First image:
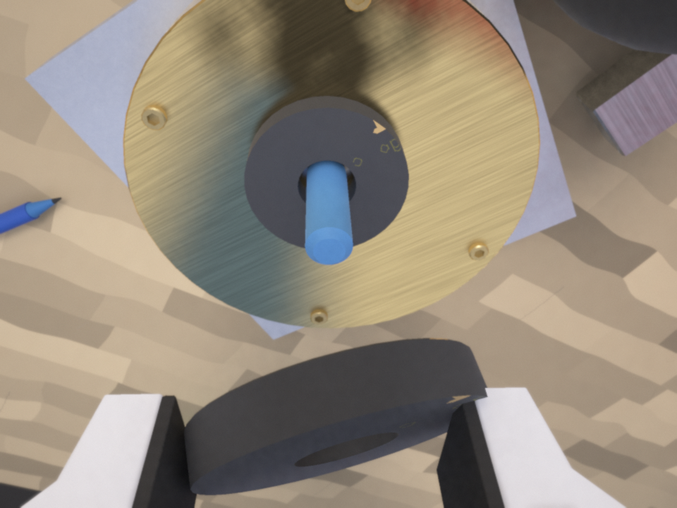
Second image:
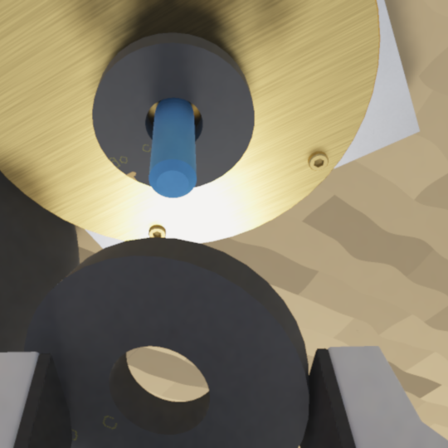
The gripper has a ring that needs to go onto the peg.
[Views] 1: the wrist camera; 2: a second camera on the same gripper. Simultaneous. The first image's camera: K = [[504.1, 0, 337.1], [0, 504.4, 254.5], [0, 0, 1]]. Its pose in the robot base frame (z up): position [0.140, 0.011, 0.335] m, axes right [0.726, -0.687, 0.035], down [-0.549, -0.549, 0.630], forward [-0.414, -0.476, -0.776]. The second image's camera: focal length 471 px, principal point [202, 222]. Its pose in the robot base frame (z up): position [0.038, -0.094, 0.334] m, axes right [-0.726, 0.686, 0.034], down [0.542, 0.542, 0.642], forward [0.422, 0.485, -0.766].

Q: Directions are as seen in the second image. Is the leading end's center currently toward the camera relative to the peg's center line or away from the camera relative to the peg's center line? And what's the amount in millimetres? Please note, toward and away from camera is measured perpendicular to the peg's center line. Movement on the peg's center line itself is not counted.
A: Away, 6 mm
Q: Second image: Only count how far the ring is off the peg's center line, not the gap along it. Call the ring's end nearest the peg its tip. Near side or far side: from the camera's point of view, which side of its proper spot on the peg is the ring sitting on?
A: Far side
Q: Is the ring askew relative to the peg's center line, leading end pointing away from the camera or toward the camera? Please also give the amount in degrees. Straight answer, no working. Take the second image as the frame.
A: Away, 20.6 deg
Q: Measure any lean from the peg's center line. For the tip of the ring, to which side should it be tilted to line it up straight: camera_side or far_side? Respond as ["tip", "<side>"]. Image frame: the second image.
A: ["tip", "camera_side"]
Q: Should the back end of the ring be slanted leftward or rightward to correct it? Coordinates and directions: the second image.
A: It should be slanted rightward.
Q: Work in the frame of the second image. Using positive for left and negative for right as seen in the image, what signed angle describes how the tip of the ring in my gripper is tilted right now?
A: -14.4°
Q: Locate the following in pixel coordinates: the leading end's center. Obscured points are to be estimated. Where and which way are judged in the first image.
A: [333, 398]
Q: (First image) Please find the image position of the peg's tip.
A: [329, 251]
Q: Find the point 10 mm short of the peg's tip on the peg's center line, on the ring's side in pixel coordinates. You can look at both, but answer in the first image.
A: [330, 278]
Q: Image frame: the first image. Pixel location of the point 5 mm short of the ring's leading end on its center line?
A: [341, 428]
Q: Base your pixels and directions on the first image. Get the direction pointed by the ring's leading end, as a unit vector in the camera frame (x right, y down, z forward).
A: [-0.26, -0.84, 0.47]
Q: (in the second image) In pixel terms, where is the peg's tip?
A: [172, 184]
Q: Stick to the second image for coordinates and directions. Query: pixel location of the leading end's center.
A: [171, 361]
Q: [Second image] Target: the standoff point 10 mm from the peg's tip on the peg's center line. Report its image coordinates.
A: [172, 208]
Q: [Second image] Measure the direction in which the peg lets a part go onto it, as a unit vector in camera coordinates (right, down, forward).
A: [-0.03, -0.64, 0.77]
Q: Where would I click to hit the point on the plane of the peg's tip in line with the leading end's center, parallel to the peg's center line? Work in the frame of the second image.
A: [174, 203]
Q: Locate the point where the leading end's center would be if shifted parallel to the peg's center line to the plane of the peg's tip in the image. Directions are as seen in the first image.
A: [328, 232]
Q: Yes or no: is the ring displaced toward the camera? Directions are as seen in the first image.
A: Yes
